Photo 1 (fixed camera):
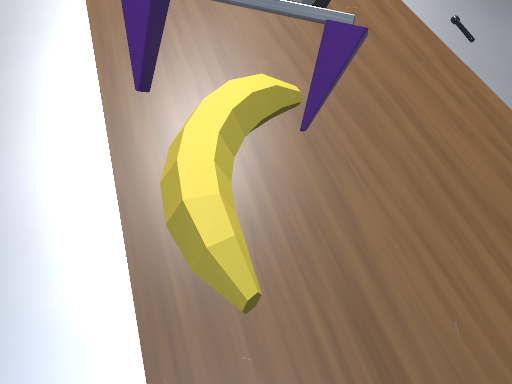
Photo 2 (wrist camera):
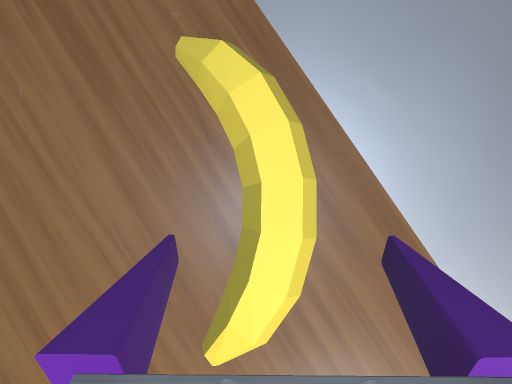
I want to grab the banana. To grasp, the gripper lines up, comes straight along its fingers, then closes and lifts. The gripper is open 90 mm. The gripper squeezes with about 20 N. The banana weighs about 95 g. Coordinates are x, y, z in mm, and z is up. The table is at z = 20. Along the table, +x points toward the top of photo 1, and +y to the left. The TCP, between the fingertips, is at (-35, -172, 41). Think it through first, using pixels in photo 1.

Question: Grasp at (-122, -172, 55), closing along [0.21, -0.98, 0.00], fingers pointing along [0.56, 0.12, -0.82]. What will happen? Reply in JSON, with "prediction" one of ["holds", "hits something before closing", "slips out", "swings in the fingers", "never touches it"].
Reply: Open fingertips: (98, 226) and (317, 201)
Their height above the table: 35 mm
Way in: clear.
Between the pads: nothing. They close 7 mm short of it.
Answer: {"prediction": "never touches it"}
